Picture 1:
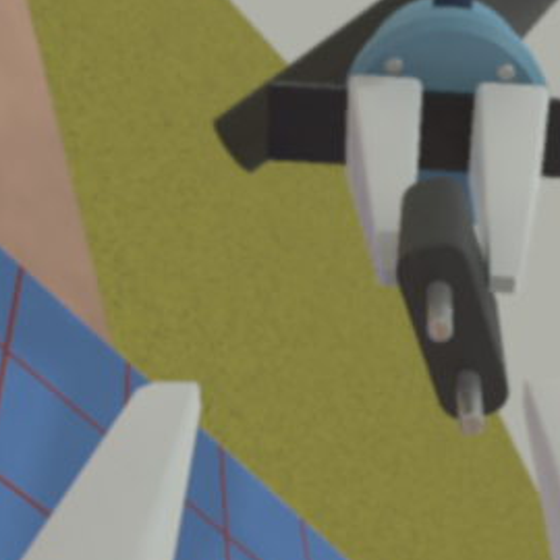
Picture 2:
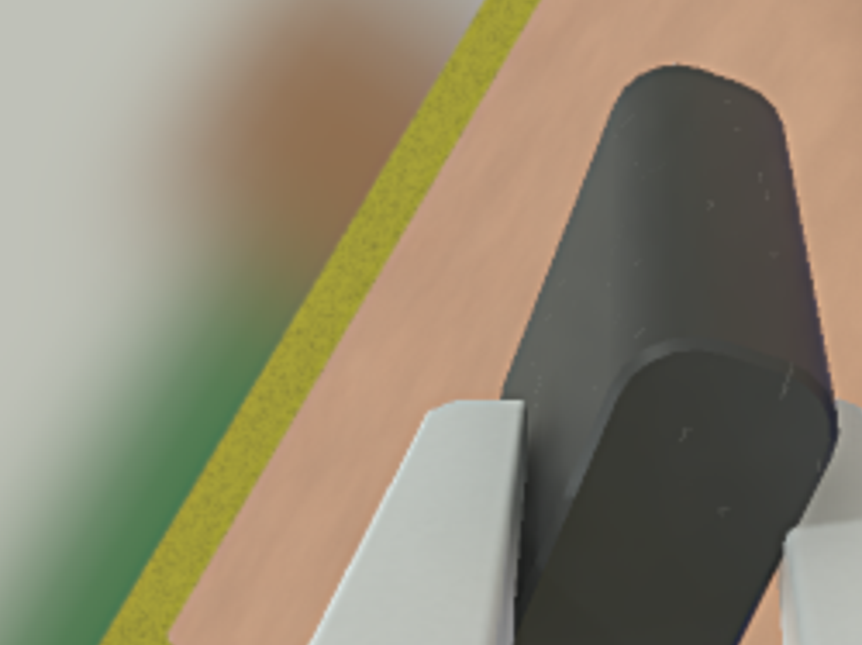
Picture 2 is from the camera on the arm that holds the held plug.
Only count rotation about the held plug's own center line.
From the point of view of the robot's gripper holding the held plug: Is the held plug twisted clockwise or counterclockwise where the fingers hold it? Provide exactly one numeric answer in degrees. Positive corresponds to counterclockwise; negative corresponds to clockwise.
-21

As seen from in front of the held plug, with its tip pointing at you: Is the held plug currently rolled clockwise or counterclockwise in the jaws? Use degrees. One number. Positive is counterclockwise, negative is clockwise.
+21

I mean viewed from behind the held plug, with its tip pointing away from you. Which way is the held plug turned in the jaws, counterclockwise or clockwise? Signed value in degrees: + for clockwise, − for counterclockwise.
+21

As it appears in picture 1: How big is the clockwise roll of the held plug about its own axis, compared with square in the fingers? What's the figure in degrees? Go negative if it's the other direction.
-21
